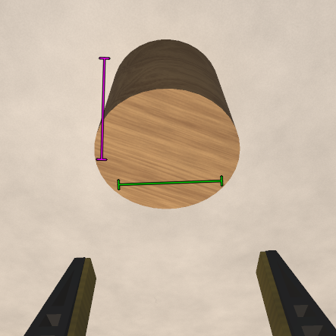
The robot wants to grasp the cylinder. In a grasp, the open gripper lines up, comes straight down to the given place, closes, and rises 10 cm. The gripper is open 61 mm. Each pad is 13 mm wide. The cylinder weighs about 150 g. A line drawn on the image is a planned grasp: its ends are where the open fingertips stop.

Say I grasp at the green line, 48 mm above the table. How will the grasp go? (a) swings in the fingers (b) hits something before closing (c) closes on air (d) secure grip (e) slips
e
